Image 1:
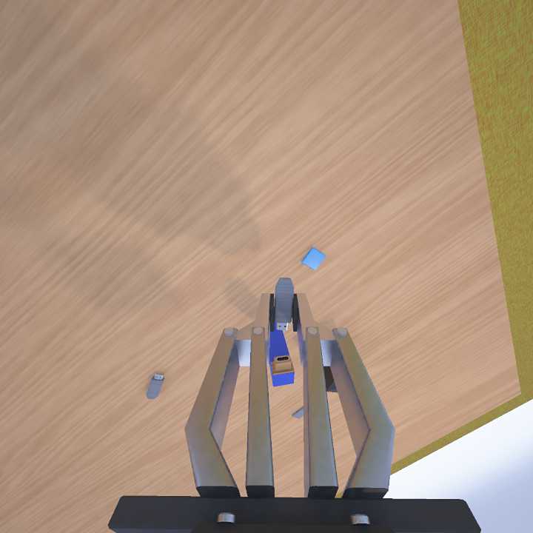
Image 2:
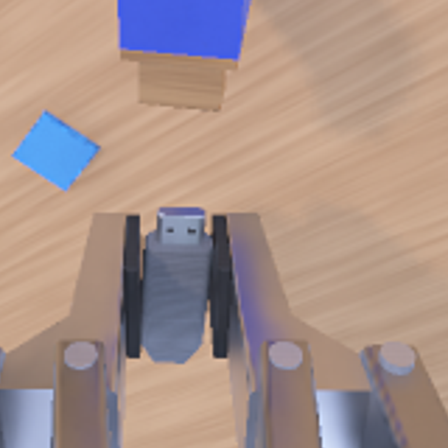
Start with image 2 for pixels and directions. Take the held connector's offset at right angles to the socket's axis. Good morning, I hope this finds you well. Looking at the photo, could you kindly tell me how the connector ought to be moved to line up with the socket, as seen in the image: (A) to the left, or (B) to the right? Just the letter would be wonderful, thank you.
A
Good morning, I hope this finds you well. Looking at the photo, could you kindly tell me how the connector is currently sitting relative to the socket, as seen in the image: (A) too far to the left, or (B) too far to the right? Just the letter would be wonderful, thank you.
B
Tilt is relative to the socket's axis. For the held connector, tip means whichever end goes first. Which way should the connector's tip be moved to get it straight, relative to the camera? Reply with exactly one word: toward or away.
away
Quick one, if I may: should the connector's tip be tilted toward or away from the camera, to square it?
Away
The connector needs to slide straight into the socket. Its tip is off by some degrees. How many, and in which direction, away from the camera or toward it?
5 degrees, toward the camera.
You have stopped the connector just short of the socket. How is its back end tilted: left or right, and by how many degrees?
Left, 2°
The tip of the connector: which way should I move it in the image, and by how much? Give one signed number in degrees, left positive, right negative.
2°
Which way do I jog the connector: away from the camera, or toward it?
toward
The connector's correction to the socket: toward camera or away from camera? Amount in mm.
Toward camera, 4.7 mm.
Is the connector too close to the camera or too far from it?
Too far
